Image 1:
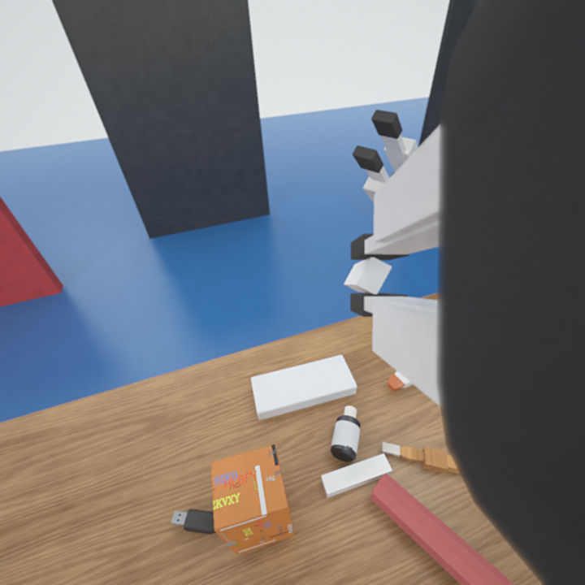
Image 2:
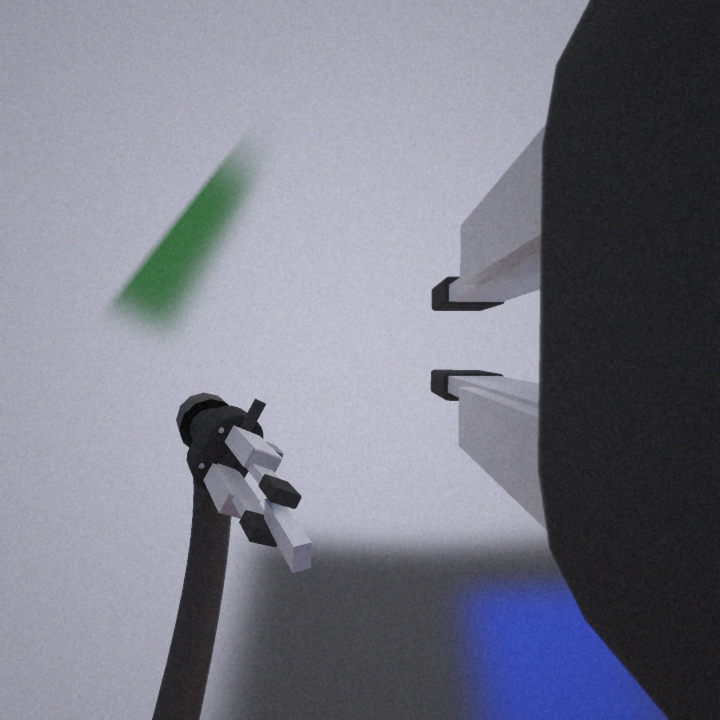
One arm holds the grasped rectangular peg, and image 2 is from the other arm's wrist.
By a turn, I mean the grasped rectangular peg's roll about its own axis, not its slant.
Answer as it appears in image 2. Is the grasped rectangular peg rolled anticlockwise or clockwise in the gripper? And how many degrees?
28° anticlockwise
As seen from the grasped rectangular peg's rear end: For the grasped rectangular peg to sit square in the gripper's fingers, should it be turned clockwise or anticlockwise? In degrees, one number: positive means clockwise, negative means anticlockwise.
-28
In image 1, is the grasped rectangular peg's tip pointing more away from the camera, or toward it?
away
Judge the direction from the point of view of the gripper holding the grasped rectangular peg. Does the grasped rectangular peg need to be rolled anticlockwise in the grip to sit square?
yes
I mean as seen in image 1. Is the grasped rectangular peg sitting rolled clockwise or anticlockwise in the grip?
clockwise
